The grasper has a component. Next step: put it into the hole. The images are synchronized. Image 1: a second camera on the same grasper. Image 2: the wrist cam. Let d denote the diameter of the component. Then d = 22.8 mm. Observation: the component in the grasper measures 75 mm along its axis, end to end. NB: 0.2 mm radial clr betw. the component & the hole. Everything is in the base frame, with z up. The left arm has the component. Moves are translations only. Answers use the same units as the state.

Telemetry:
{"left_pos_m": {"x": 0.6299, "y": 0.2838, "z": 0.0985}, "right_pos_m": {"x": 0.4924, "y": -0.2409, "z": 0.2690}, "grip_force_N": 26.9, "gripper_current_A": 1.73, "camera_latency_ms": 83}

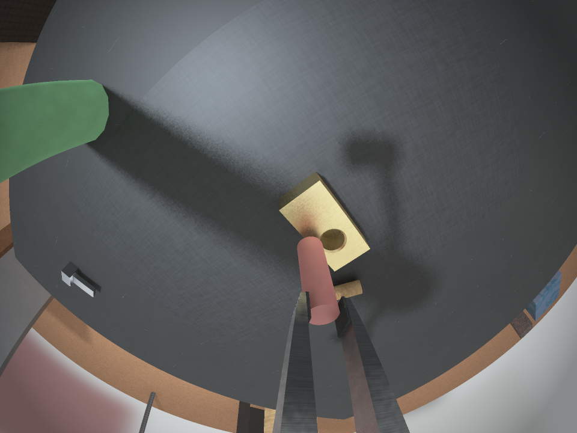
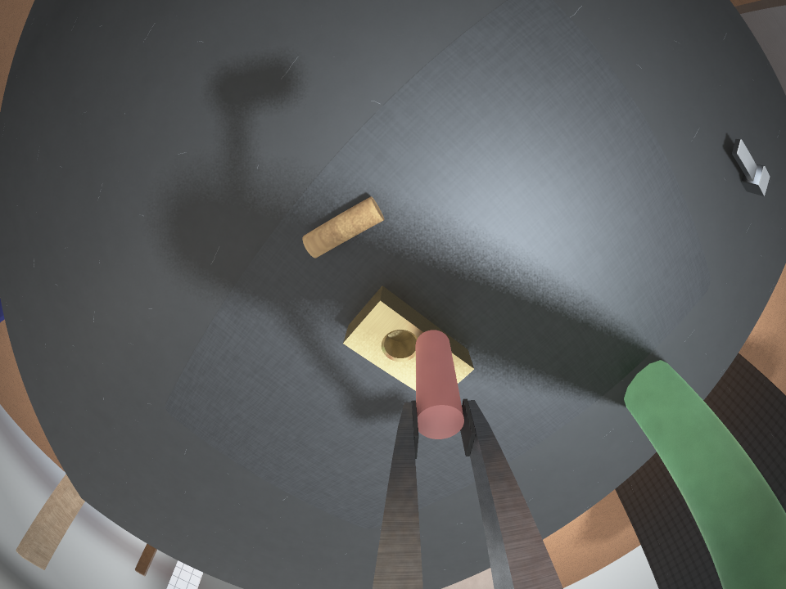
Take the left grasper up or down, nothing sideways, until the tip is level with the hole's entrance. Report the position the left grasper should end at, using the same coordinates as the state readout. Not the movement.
{"x": 0.6299, "y": 0.2838, "z": 0.0912}
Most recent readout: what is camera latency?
83 ms
